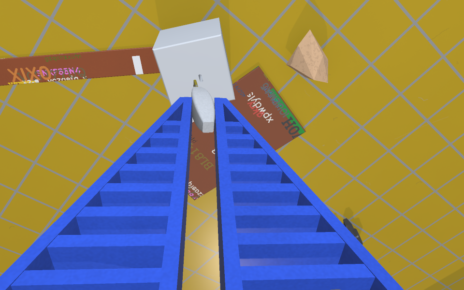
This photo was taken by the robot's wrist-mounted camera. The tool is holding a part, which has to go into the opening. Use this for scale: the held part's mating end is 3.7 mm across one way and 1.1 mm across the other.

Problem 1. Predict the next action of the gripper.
Tilt the part's tail end 9° left and 3° closer to the camera, pivoting on its tip. Twist it 17° counterclockwise, as seen from its tail end. Move the part 3 mm right and 7 mm farther from the camera. Then guide it straight in.

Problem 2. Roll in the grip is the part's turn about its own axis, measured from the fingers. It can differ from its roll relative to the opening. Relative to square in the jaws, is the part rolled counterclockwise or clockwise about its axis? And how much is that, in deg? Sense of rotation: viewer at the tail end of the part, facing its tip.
Can't tell exactly from this view: probably between 16° clockwise and 19° counterclockwise. A closer look or another angle would help.

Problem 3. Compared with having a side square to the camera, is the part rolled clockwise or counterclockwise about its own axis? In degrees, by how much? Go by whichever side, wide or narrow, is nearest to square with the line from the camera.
Unclear from this view: somewhere between 42° clockwise and 7° clockwise. A closer look or another angle would help.

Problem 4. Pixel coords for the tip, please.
(194, 83)

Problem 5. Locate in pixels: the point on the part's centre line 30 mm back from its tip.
(205, 118)

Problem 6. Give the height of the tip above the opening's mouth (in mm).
24 mm

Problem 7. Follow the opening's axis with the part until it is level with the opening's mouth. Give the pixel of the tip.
(195, 64)

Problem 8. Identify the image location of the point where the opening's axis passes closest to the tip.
(200, 98)
